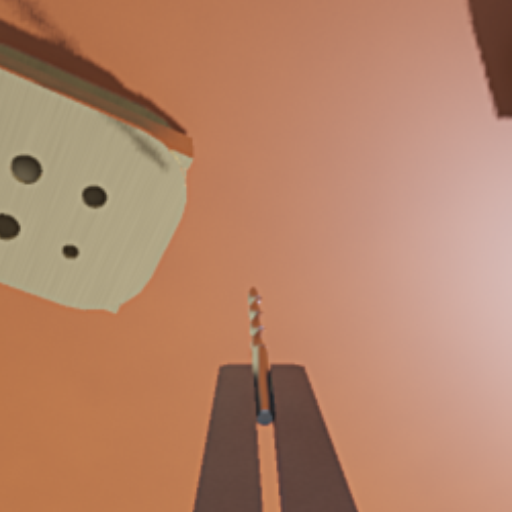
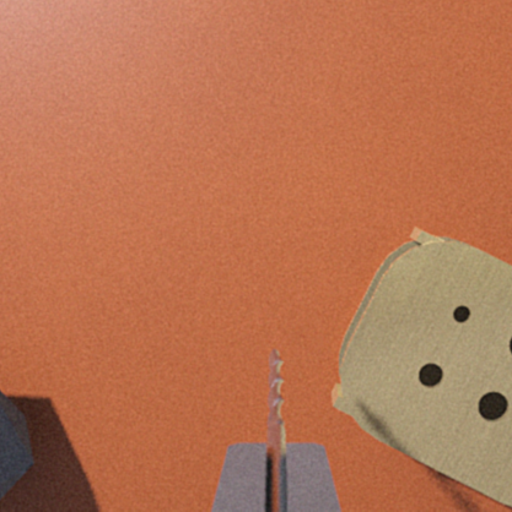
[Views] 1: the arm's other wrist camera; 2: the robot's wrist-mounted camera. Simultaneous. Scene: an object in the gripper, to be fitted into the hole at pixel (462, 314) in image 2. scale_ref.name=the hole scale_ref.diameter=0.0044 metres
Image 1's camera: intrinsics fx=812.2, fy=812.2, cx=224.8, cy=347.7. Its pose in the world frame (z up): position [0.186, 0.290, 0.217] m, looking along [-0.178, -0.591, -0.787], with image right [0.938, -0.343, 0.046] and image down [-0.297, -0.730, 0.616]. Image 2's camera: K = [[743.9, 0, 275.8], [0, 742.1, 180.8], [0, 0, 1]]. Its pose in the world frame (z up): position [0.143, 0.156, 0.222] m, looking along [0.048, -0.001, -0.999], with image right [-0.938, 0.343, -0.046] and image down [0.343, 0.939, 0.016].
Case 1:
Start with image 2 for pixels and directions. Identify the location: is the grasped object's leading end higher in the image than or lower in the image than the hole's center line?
lower

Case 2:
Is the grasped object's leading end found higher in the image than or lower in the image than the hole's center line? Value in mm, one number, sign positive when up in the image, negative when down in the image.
-3.9

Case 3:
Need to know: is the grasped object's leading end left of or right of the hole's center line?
left

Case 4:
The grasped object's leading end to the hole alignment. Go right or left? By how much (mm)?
right, 43.9 mm

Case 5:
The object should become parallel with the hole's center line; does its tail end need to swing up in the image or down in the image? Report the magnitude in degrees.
up, 11°

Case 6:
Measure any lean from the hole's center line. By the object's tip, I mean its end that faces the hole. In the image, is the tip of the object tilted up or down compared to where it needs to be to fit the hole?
up

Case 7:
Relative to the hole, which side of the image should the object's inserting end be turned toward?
Right
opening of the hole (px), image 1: (70, 251)
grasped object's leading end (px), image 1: (254, 292)
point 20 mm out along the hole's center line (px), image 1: (61, 297)
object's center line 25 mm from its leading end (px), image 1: (258, 342)
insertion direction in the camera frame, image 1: [-0.05, -0.62, 0.79]
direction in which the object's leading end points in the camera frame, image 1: [0.00, -0.45, 0.89]
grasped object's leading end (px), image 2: (276, 355)
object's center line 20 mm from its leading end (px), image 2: (276, 402)
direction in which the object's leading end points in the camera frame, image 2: [0.00, -0.21, 0.98]
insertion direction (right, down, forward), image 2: [0.05, -0.02, 1.00]
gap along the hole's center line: 25.9 mm
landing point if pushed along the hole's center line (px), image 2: (281, 328)
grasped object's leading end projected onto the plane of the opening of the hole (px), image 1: (246, 234)

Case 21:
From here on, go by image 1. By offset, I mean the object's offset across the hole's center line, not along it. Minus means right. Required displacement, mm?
43.4 mm

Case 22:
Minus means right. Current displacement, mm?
-43.4 mm

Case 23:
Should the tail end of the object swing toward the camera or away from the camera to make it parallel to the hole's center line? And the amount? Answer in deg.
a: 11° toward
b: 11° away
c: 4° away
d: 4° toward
b

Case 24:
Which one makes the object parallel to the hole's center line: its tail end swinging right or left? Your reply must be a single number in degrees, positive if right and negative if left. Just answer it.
4

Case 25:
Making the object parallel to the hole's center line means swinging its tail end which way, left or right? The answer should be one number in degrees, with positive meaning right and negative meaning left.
4
